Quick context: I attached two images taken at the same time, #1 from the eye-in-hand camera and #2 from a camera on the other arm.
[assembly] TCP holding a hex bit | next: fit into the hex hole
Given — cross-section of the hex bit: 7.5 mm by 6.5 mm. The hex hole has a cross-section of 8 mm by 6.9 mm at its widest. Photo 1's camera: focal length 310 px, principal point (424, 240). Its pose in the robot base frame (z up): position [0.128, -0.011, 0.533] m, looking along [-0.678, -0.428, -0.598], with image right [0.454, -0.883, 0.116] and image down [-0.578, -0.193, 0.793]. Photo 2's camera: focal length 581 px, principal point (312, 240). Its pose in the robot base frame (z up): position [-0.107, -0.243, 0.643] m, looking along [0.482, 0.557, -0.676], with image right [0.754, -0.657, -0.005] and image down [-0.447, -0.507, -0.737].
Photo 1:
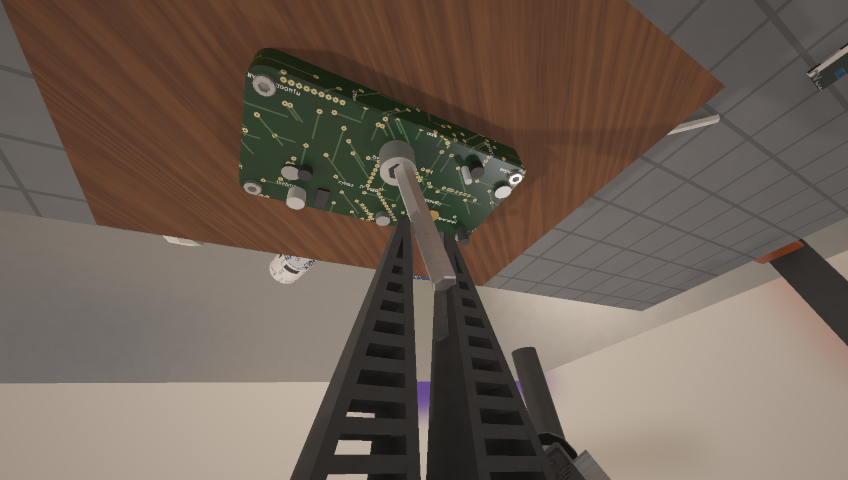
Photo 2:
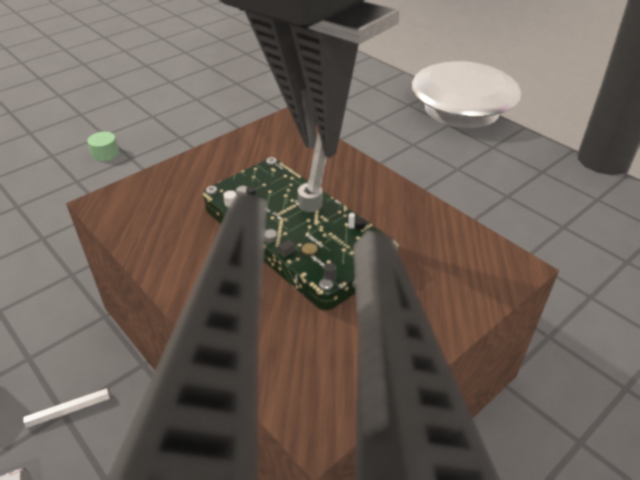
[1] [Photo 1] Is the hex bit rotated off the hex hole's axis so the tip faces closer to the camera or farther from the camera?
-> Farther

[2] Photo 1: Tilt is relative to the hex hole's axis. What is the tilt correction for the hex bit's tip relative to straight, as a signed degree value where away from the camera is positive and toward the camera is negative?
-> -2°

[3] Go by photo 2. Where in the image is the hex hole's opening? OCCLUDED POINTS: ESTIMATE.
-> (310, 190)

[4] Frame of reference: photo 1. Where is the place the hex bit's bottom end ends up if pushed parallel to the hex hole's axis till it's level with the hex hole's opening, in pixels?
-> (402, 169)

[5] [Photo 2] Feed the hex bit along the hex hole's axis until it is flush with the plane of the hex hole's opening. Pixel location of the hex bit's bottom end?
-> (313, 190)

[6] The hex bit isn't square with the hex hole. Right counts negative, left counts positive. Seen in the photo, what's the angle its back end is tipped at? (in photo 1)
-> -9°

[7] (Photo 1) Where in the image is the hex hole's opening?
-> (398, 172)

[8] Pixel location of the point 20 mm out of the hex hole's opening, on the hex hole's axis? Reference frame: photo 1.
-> (402, 212)

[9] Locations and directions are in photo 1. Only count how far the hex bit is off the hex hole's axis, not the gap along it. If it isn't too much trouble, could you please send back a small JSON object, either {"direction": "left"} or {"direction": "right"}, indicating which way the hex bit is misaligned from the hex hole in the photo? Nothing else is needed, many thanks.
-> {"direction": "right"}

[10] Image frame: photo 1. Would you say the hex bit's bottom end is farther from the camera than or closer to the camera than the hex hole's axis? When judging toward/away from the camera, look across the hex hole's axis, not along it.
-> Closer

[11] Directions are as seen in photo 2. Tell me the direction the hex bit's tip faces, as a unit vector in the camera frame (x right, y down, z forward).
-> [-0.15, 0.71, 0.69]

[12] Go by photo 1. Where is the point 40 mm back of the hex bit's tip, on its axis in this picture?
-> (434, 255)

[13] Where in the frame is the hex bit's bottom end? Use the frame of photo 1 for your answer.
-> (402, 170)

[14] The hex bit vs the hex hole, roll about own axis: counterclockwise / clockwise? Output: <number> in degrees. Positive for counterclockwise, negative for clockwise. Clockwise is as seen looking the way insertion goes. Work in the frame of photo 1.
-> +2

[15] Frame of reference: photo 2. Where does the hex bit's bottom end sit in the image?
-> (313, 189)

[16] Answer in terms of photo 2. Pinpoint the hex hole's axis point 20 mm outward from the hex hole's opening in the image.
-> (309, 160)

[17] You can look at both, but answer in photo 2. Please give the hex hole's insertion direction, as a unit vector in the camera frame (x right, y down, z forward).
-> [0.00, 0.74, 0.68]
